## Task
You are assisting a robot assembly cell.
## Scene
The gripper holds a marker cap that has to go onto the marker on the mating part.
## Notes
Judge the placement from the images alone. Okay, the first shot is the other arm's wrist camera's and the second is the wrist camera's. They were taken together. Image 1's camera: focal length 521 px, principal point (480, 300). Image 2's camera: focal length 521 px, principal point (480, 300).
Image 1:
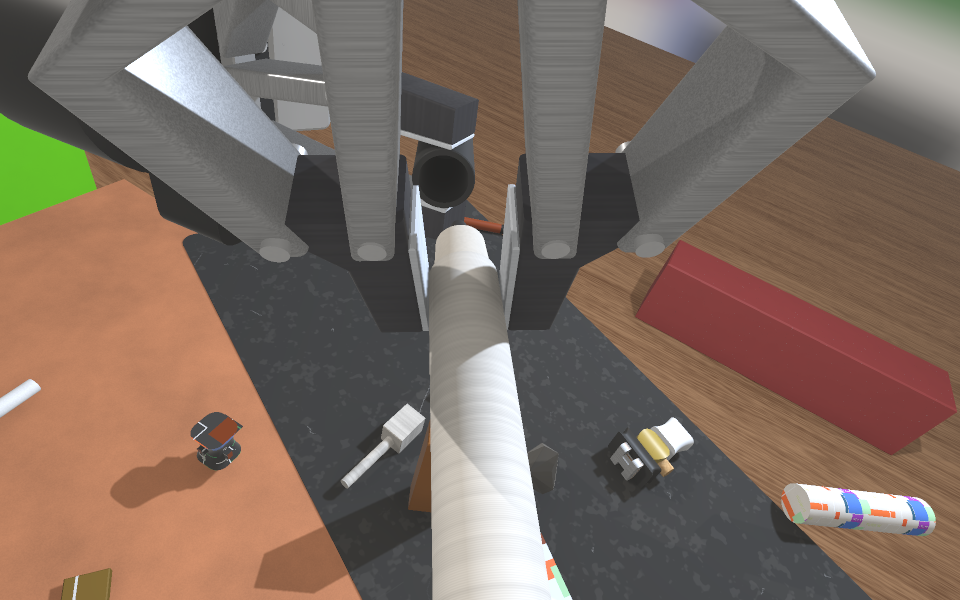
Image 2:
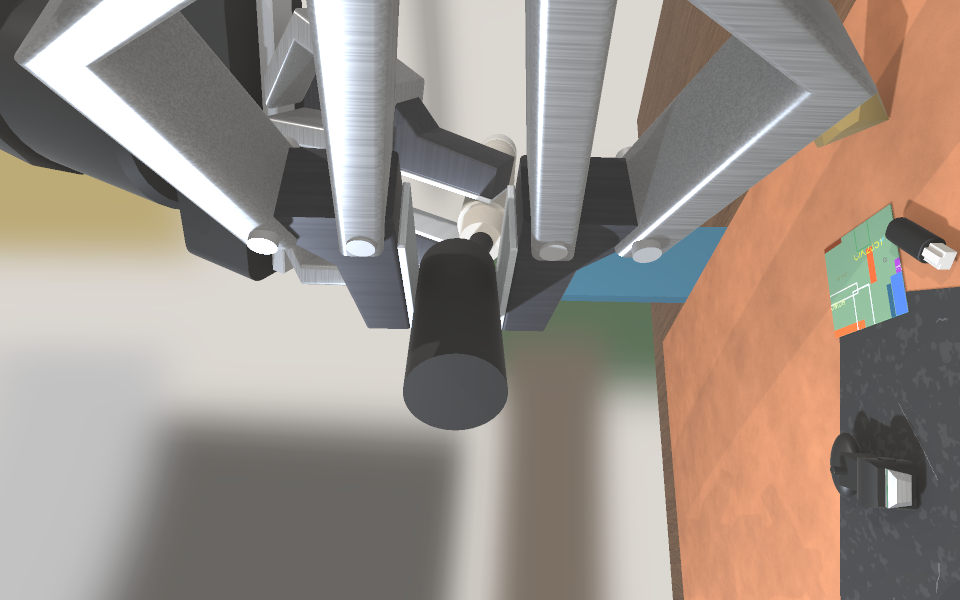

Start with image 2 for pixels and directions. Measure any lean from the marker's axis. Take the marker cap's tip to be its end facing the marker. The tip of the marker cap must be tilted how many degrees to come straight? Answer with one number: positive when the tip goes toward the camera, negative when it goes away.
-3°

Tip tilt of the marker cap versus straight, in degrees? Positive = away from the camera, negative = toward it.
-3°

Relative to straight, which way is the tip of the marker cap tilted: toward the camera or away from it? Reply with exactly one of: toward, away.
toward

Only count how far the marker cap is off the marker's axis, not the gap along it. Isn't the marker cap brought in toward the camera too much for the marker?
Yes

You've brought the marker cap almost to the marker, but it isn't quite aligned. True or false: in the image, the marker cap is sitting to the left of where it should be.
True

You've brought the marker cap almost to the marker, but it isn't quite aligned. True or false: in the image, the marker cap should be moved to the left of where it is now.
False

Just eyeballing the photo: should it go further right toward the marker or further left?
It should go further right.

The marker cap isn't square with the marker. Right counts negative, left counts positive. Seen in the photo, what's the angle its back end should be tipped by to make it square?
7°

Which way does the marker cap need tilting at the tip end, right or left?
Right

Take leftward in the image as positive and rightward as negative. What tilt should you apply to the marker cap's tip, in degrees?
-7°
